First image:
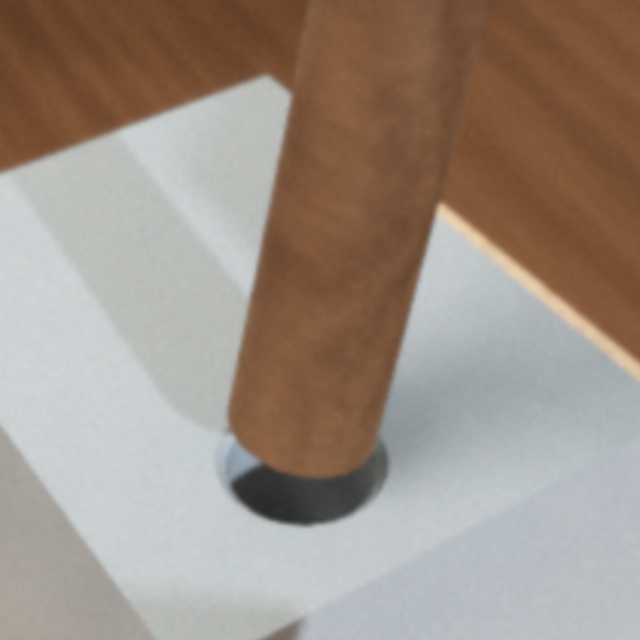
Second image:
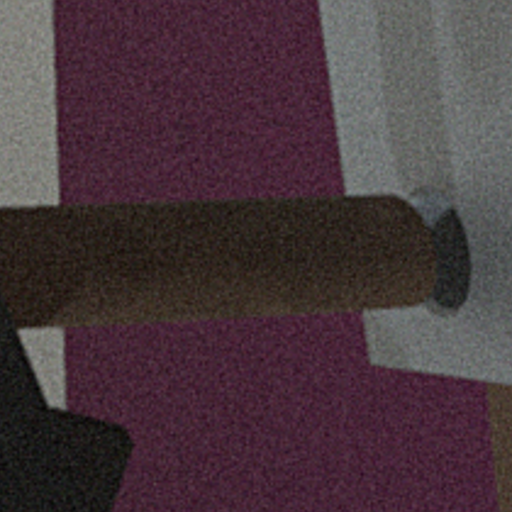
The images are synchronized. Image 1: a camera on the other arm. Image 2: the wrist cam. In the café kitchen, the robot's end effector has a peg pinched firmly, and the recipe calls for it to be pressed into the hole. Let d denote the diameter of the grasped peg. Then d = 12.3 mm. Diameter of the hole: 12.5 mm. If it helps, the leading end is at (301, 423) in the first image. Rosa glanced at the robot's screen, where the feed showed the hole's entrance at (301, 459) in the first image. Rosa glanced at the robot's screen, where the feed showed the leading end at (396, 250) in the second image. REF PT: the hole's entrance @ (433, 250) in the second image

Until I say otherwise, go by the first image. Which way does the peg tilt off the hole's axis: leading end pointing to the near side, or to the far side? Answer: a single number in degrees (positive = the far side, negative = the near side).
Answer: -4
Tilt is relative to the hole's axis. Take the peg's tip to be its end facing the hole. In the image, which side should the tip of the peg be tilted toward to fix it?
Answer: Right
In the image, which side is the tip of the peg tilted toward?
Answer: Left
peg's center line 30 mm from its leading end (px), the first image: (375, 109)
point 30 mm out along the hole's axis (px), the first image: (303, 165)
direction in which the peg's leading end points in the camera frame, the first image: [-0.13, 0.86, 0.49]
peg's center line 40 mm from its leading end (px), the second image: (56, 265)
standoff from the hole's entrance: 4.1 mm
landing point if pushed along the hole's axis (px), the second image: (433, 250)
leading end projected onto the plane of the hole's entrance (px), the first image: (301, 459)
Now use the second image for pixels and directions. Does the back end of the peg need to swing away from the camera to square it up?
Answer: Yes
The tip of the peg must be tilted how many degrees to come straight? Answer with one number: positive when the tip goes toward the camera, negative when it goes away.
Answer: +10°
